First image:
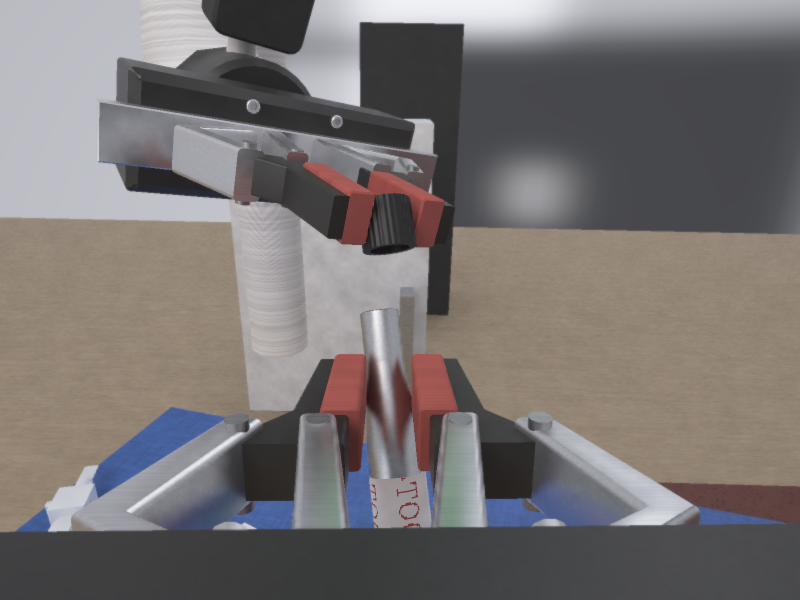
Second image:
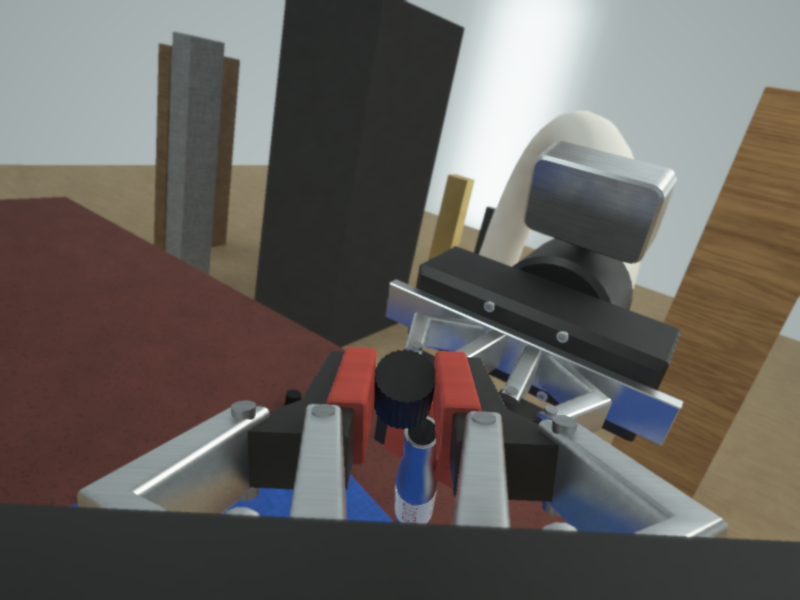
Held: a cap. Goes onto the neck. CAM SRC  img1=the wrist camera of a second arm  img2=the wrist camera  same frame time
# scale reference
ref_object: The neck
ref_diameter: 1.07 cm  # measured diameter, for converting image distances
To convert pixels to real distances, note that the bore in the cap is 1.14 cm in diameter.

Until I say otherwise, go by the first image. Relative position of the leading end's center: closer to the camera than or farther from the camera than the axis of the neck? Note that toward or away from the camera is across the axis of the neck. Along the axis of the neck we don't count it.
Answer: Farther
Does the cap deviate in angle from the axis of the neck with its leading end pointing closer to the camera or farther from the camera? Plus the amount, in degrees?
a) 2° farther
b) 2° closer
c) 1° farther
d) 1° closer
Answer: a
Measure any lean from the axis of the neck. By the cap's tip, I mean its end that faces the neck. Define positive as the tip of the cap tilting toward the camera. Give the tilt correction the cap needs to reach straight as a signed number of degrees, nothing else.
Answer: 2
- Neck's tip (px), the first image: [379, 311]
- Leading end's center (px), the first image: [389, 249]
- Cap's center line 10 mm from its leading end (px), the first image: [385, 215]
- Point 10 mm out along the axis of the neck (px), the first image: [375, 275]
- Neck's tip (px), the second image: [422, 431]
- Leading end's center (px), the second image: [402, 403]
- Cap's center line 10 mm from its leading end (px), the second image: [404, 383]
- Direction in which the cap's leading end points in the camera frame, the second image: [-0.06, 0.65, 0.75]
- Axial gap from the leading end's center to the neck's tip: 17.8 mm
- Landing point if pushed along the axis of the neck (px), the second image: [401, 432]
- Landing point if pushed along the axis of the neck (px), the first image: [397, 311]
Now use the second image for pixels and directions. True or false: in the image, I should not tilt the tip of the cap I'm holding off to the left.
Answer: True
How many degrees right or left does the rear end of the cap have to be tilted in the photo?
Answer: 2° left.
